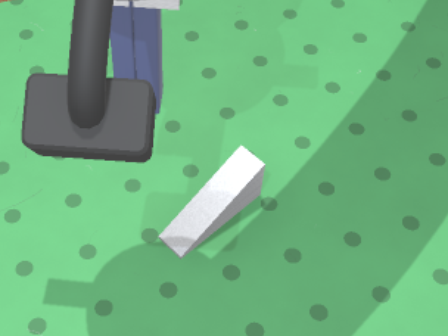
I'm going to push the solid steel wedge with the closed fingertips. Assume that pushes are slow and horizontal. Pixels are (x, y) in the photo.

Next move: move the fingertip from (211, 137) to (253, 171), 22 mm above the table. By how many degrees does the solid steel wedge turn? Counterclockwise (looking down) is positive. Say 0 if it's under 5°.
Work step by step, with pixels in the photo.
In the photo, it goes mostly right.
The center of mass is at (222, 197). Projected to the push's height, it's at (223, 190).
The push's line passes above the center of mass.
Pushing right, above the center of mass, turns it clockwise.
Answer: -36
